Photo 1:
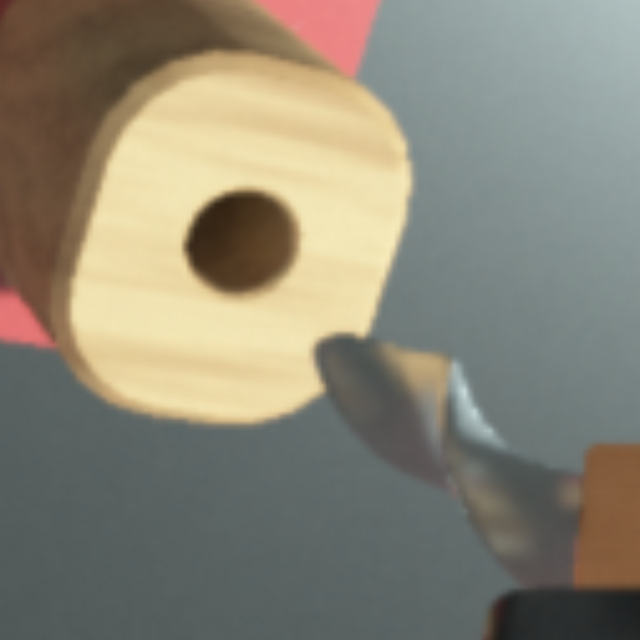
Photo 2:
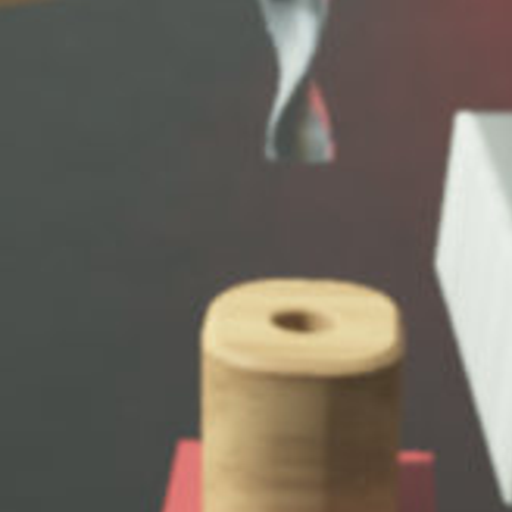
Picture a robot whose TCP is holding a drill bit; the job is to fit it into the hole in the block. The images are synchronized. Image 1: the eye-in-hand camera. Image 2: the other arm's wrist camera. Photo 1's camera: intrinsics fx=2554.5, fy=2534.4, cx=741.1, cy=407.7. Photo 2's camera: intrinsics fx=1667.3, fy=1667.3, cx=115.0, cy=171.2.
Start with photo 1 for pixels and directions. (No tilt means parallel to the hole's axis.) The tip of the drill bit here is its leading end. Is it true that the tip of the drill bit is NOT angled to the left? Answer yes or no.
no

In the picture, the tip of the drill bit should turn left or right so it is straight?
right

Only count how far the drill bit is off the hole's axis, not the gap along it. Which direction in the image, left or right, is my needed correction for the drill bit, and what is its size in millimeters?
Left, 1.0 mm
